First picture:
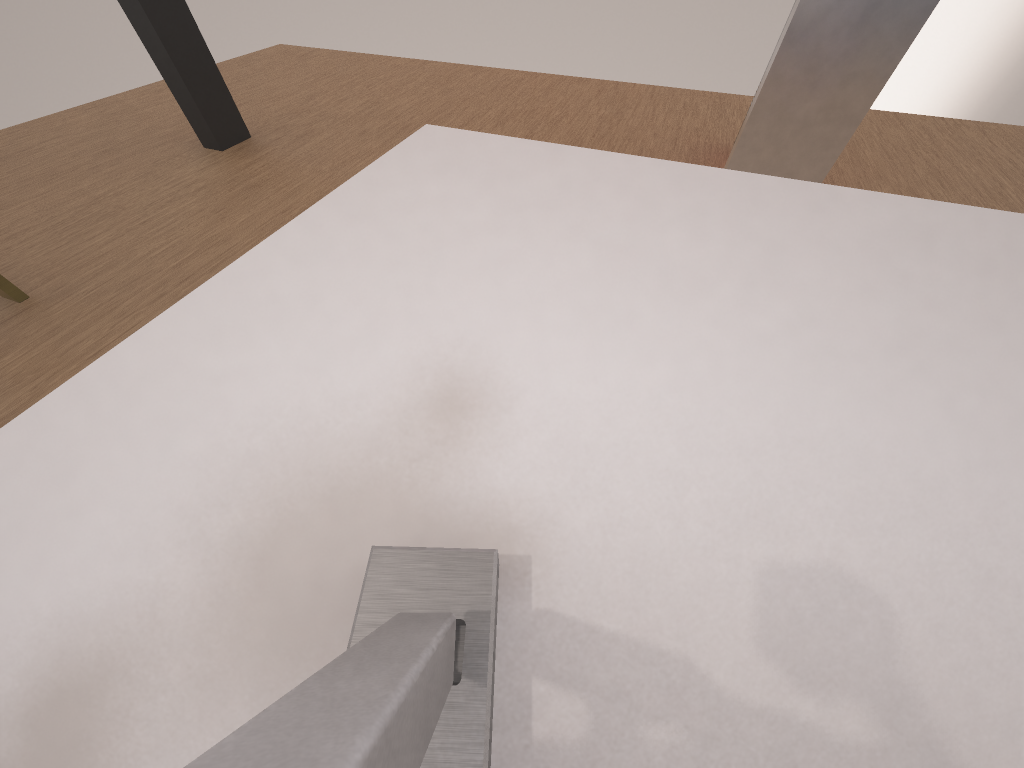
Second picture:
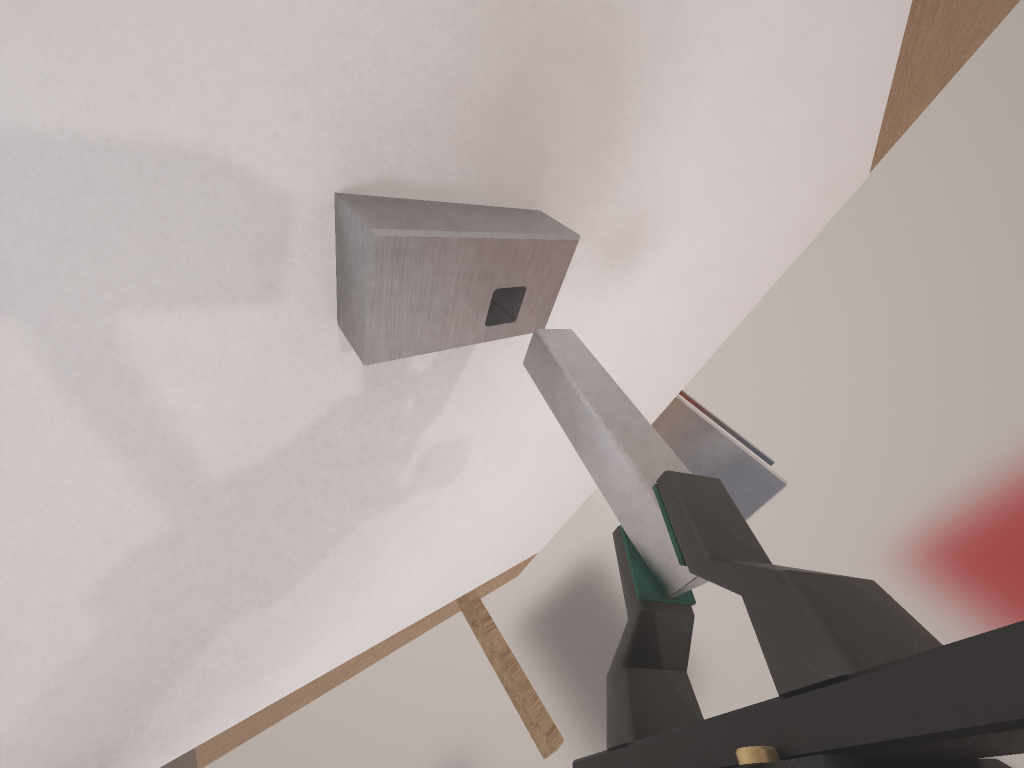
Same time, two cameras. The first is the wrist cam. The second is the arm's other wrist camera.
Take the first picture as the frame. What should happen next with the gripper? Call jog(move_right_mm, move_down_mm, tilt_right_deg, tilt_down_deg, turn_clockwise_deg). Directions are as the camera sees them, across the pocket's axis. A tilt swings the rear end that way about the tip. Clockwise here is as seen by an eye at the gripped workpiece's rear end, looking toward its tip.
jog(-0.8, -0.6, 0, -16, 2)
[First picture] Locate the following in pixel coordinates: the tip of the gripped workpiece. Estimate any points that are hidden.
(423, 649)
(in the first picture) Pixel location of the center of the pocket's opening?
(436, 650)
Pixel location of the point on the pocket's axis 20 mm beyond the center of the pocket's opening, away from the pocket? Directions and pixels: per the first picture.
(426, 647)
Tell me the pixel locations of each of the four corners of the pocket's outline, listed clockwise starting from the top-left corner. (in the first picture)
(414, 617), (466, 619), (460, 685), (404, 684)
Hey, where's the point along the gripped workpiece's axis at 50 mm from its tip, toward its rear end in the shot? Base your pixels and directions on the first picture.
(347, 749)
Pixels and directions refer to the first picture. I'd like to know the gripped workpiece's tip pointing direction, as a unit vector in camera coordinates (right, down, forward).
[0.00, 0.37, 0.93]
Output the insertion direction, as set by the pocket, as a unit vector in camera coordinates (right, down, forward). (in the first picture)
[-0.01, 0.61, 0.79]
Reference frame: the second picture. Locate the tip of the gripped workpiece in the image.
(547, 347)
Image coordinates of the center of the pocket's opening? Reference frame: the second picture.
(505, 306)
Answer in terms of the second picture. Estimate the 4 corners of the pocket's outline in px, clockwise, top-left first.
(494, 288), (527, 285), (515, 321), (483, 327)
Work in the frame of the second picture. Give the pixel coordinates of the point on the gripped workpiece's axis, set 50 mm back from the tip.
(618, 447)
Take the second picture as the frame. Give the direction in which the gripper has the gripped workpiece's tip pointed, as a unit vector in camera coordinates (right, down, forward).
[-0.37, -0.67, 0.65]
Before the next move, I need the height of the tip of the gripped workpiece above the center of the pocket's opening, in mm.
28.9 mm
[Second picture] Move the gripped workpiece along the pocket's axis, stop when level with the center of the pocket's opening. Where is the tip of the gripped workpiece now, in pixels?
(504, 308)
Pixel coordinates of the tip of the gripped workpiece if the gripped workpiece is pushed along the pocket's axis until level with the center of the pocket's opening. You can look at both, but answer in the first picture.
(438, 652)
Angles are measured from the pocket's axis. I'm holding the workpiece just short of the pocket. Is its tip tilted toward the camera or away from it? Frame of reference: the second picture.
Away from the camera.
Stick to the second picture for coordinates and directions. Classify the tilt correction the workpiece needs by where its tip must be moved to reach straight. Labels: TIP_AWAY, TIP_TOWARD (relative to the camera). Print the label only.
TIP_TOWARD
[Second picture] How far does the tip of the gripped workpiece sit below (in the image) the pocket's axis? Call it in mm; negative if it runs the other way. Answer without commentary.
1.0
